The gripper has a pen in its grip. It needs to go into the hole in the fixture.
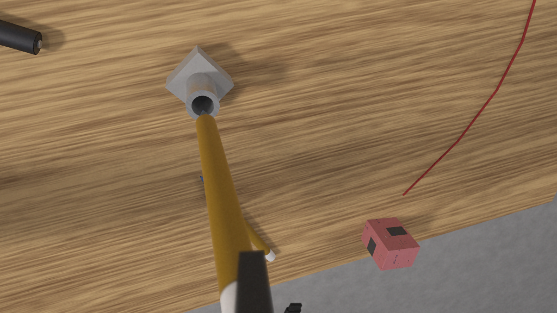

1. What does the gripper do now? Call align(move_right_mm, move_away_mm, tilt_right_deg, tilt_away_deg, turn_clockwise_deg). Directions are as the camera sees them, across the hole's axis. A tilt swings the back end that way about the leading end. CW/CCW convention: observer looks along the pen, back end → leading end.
align(0.2, 3.2, -2, 3, 0)
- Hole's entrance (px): (202, 106)
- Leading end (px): (203, 111)
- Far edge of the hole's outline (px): (204, 116)
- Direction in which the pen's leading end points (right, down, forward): [-0.28, -0.45, 0.85]
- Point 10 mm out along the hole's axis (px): (203, 112)
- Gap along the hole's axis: 14.9 mm
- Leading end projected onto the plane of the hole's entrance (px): (201, 101)
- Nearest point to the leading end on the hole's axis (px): (204, 116)
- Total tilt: 3.8°
